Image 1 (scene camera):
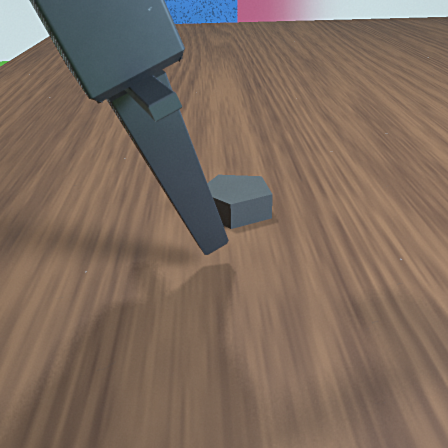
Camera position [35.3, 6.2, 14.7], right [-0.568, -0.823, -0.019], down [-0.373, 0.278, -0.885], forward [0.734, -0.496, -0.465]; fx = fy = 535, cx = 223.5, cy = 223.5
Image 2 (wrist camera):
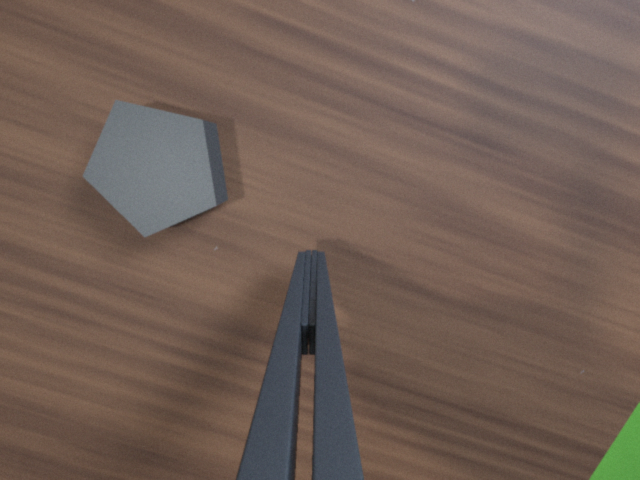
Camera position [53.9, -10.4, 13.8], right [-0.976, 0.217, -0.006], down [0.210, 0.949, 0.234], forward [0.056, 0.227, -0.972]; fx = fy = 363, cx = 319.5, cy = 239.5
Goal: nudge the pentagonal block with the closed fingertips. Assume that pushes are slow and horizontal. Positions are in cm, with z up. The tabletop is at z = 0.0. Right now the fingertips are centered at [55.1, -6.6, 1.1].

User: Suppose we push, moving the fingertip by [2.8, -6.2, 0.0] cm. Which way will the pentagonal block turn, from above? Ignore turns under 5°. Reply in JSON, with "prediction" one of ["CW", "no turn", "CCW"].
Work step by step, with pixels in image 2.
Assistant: The push goes from [311, 264] to [188, 107].
In image 2, it goes mostly up.
The center of mass is at [162, 168].
The push's line passes right of the center of mass.
Pushing up, right of the center of mass, turns it counterclockwise.
Answer: {"prediction": "CCW"}

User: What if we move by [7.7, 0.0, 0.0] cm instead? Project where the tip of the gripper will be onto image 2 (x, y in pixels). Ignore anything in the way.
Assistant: [114, 306]

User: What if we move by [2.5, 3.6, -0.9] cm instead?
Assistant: [272, 352]
